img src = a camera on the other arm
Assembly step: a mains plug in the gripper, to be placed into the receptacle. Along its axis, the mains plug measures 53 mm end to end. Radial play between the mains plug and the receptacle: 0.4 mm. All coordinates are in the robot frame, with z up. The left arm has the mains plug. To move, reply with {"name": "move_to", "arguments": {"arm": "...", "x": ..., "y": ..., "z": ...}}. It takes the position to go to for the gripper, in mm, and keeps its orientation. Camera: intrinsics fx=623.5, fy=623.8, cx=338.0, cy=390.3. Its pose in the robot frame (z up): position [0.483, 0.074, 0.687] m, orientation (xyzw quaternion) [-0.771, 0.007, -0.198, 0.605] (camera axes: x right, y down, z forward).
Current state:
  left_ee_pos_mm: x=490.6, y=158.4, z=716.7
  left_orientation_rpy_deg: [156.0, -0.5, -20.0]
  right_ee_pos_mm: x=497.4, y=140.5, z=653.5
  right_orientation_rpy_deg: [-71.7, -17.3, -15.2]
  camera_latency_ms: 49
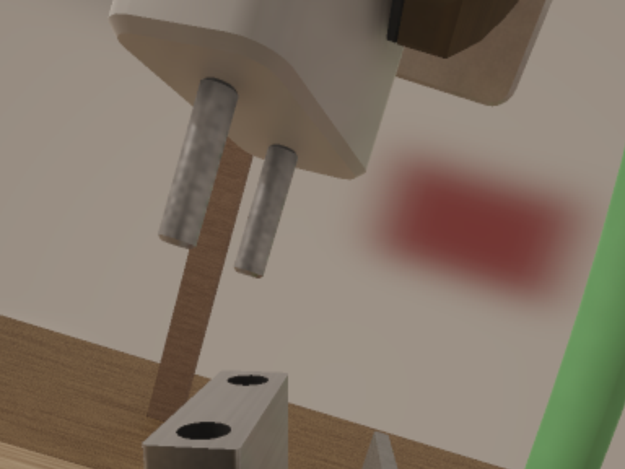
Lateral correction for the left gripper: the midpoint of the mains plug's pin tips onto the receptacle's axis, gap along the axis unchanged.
{"name": "move_to", "arguments": {"arm": "left", "x": 490.5, "y": 142.7, "z": 716.7}}
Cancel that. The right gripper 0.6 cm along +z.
{"name": "move_to", "arguments": {"arm": "right", "x": 497.4, "y": 140.5, "z": 659.5}}
